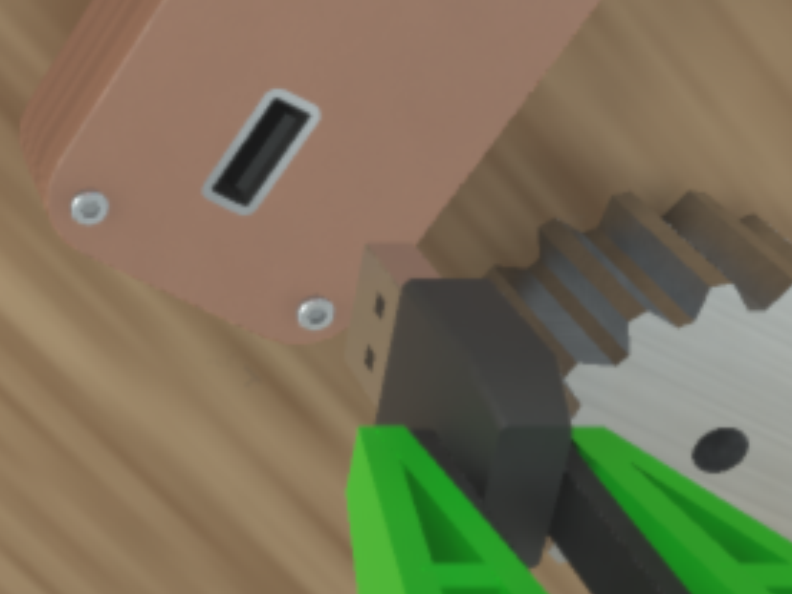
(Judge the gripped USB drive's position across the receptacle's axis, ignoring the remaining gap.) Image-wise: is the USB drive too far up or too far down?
Too far up
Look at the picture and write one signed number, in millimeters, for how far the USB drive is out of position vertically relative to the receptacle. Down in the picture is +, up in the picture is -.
-0.9 mm
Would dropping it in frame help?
Yes
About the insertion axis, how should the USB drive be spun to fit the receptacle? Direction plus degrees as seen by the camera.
CW 26°
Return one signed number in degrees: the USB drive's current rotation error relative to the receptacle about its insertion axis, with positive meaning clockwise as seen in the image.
-26
